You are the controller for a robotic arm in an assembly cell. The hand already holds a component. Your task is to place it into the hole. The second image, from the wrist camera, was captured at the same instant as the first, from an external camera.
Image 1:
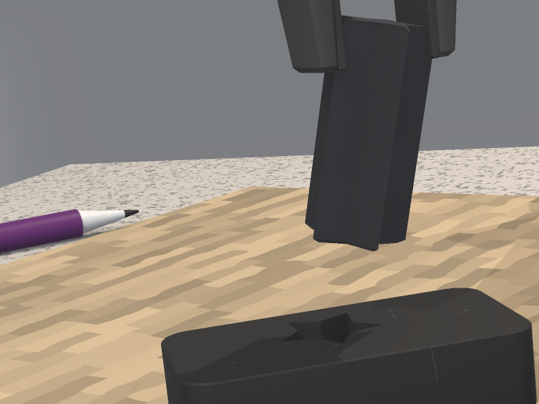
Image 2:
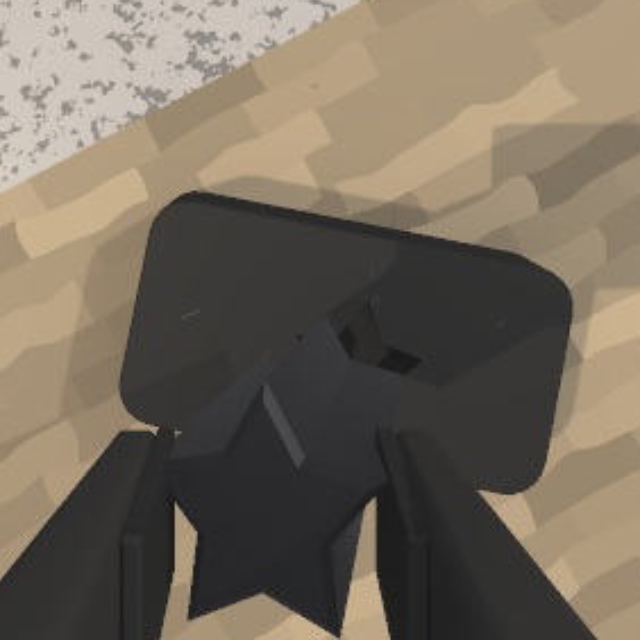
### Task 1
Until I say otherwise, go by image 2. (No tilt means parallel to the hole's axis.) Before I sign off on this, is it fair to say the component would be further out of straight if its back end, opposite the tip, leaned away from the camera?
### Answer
No
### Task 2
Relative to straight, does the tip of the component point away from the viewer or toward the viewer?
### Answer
away
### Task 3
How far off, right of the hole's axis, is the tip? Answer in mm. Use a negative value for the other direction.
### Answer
-6.6
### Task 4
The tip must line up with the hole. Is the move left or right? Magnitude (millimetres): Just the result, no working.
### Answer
6.6 mm right
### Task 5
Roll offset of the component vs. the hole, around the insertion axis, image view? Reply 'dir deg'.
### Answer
ccw 11
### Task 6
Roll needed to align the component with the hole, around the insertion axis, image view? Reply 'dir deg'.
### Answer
cw 11
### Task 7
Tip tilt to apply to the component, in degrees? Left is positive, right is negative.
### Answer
+9°
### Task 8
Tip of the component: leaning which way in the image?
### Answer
Right
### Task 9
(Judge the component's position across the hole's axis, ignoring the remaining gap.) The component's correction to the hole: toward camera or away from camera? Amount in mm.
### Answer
Away from camera, 4.9 mm.
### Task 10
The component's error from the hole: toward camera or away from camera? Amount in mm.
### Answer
Toward camera, 4.9 mm.
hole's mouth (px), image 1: [328, 328]
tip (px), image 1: [351, 238]
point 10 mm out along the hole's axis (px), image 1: [324, 291]
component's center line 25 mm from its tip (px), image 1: [365, 142]
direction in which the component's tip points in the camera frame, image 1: [-0.12, 0.97, 0.21]
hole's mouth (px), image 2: [355, 369]
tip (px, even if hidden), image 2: [325, 394]
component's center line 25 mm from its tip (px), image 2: [304, 435]
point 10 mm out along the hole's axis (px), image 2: [360, 386]
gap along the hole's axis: 22.9 mm
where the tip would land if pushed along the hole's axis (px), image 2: [317, 354]
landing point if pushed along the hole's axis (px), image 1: [359, 325]
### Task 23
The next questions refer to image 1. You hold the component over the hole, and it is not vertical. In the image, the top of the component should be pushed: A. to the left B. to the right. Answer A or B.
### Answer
A
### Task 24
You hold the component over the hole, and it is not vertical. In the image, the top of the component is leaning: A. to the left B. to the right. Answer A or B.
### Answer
B
